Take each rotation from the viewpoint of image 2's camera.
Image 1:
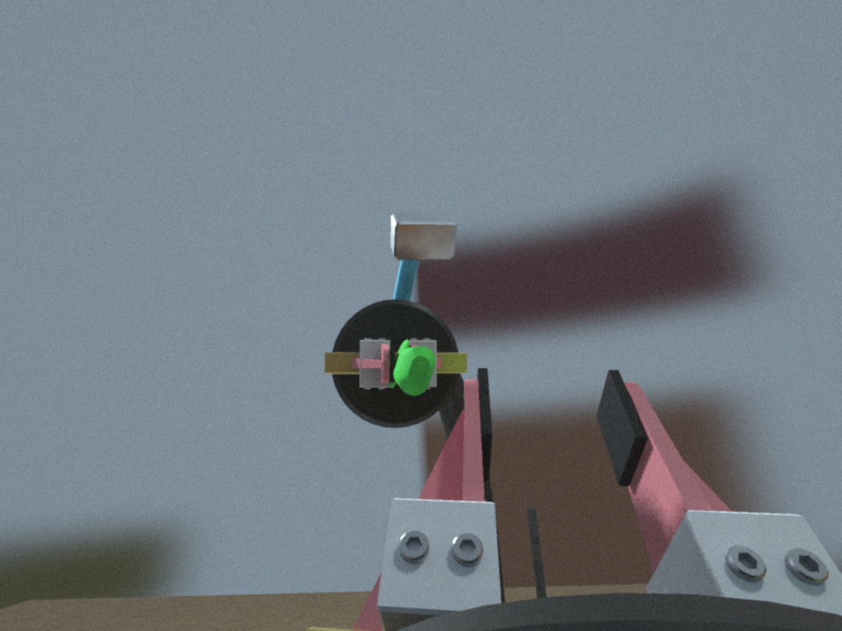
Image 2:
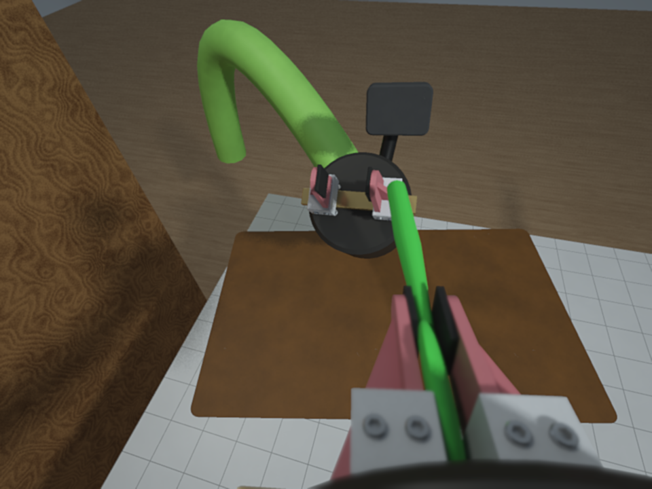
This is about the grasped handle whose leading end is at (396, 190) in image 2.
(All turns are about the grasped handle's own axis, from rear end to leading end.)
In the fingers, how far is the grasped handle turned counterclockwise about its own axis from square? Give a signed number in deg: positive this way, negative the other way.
19
